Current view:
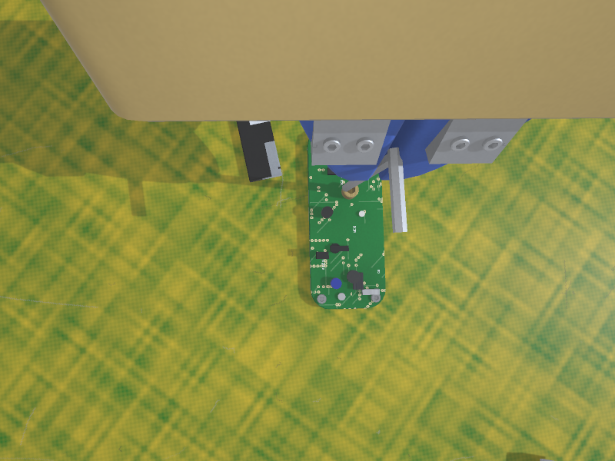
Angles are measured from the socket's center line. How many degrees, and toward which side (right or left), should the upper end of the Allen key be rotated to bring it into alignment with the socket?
4.2° to the left
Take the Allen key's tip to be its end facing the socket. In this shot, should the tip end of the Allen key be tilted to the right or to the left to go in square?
It should be tilted to the right.
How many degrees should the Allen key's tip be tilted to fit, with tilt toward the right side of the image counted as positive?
4.2°
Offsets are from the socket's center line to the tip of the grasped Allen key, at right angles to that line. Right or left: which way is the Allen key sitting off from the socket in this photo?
left
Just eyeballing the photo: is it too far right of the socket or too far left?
It's too far left.
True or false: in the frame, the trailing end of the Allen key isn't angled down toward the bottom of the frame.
False
